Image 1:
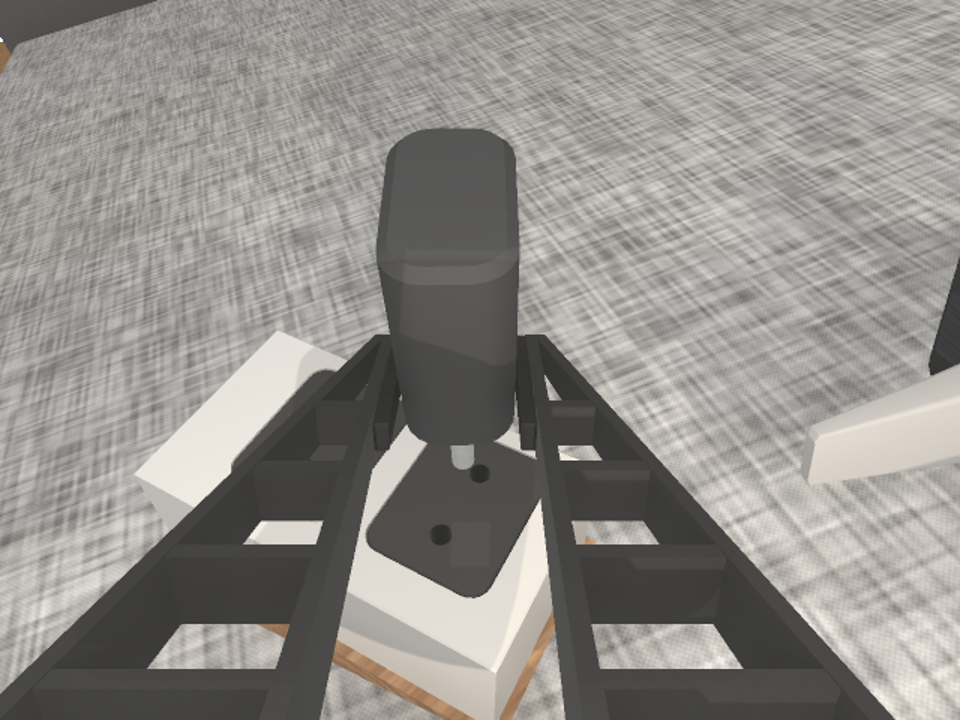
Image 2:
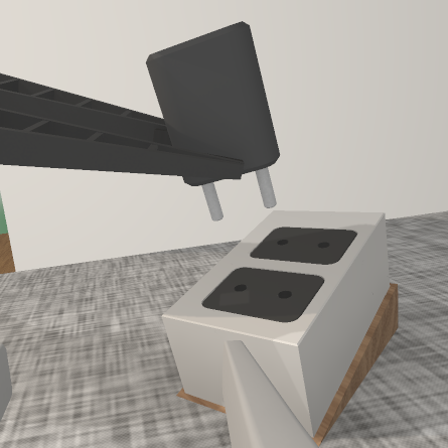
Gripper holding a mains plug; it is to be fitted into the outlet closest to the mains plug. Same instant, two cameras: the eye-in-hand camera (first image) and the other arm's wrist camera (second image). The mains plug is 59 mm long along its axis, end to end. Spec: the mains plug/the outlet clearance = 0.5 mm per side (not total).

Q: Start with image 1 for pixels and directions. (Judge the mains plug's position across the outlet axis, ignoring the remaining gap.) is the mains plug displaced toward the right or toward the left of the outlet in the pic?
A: toward the right
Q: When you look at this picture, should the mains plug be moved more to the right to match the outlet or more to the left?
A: left
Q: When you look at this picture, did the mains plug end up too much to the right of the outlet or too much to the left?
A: right
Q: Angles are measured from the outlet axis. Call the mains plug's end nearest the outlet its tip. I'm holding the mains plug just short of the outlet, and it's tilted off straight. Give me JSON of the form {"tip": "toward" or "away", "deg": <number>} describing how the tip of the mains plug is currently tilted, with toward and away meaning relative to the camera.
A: {"tip": "away", "deg": 4.0}
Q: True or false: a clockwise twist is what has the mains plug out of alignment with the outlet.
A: False
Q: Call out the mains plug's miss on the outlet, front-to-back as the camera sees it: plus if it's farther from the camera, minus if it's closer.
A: -0.8 mm
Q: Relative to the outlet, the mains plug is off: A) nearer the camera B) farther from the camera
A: A
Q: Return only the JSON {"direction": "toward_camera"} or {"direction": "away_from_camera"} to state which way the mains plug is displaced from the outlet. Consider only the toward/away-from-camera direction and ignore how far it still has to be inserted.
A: {"direction": "toward_camera"}
